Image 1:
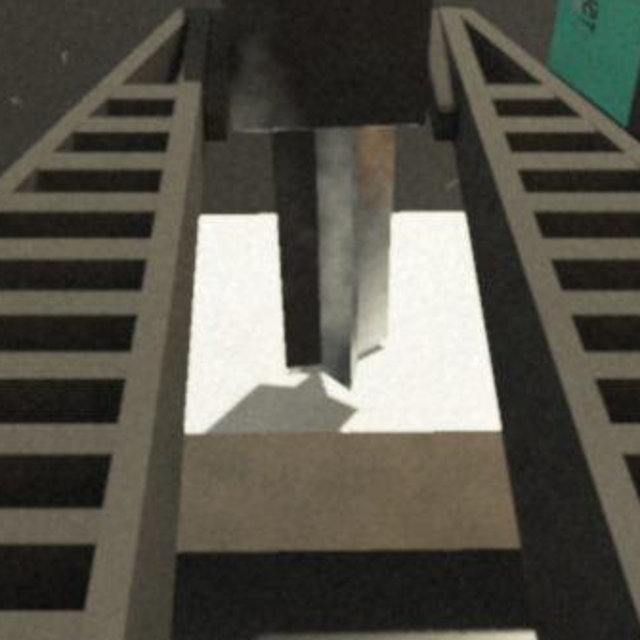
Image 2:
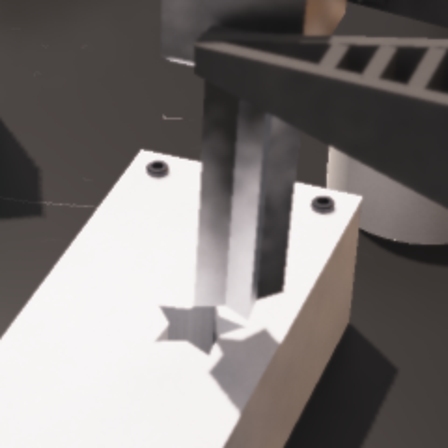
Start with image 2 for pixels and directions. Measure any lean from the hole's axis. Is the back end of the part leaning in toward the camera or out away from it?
toward
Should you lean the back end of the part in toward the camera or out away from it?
away
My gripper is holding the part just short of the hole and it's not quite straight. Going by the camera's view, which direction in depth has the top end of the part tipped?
Toward the camera
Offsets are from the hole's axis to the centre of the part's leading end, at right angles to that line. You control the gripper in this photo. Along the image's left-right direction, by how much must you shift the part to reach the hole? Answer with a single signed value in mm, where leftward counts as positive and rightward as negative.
+6.0 mm
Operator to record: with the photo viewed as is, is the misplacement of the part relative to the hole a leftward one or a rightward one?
Rightward
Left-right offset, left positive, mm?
-6.0 mm
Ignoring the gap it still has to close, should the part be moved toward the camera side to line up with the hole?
No
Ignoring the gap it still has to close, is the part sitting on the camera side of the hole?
Yes
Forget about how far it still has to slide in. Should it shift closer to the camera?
No
